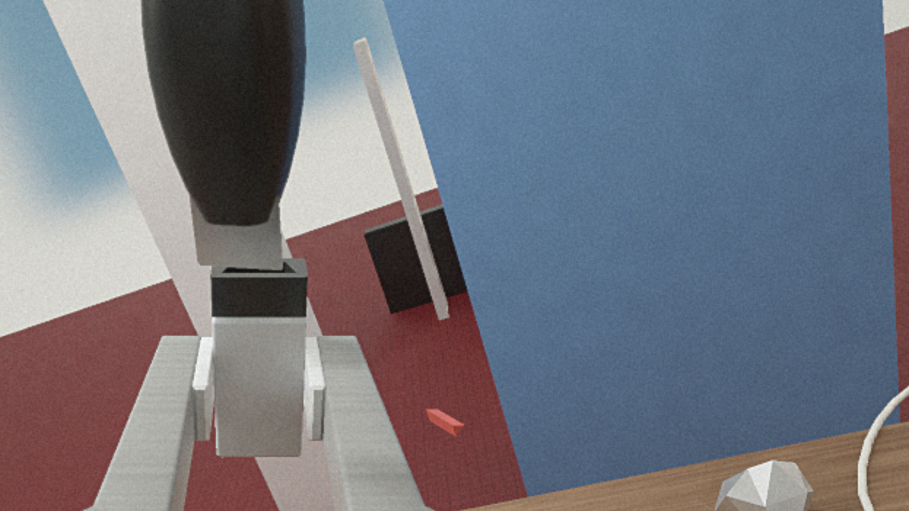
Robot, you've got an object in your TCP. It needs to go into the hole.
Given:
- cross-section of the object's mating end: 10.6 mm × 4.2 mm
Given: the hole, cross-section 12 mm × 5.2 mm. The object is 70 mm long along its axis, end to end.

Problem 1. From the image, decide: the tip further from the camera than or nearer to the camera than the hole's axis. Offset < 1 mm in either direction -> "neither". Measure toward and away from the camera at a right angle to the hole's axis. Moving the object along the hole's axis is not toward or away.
nearer

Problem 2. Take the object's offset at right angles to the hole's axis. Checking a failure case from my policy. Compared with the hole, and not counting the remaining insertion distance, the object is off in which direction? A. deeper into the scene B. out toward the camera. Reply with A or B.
B

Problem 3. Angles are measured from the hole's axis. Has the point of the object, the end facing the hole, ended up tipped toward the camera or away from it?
Away from it

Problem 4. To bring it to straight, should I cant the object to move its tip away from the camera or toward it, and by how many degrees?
Tip toward the camera, 3.8°

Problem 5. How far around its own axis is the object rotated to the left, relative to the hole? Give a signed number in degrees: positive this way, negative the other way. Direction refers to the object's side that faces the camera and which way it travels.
16.4

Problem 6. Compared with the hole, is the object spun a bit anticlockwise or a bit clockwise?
clockwise

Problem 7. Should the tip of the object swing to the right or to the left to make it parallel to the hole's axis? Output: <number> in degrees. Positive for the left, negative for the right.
4.0

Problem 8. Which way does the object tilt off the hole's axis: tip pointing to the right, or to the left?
right
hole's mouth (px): (259,267)
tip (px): (245,260)
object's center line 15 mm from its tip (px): (234,134)
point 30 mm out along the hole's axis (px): (259,66)
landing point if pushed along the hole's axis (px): (245,343)
